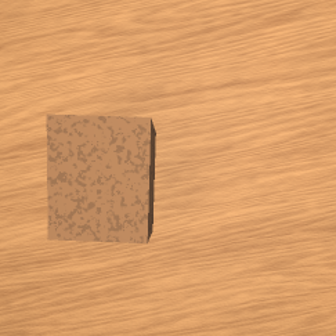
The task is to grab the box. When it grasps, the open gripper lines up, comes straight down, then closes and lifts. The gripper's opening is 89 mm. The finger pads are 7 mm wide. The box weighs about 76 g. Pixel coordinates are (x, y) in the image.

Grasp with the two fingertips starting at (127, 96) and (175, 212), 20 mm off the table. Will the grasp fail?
Yes
